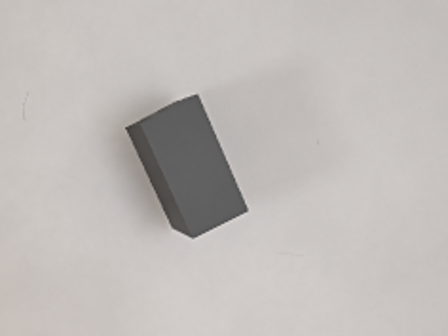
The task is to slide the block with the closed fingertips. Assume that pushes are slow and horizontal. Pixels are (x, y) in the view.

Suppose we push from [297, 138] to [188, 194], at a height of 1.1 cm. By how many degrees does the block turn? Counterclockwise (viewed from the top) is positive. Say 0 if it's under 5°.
-44
